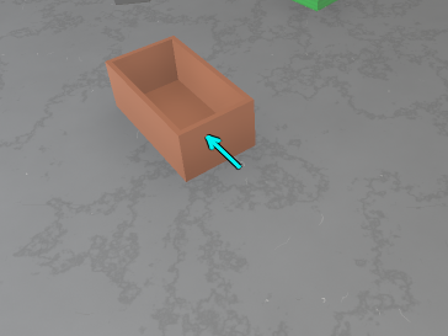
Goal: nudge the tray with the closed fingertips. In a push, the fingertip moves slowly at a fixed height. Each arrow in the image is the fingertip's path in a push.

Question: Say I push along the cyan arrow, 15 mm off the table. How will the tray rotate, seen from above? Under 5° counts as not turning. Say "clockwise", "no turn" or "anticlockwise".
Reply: no turn
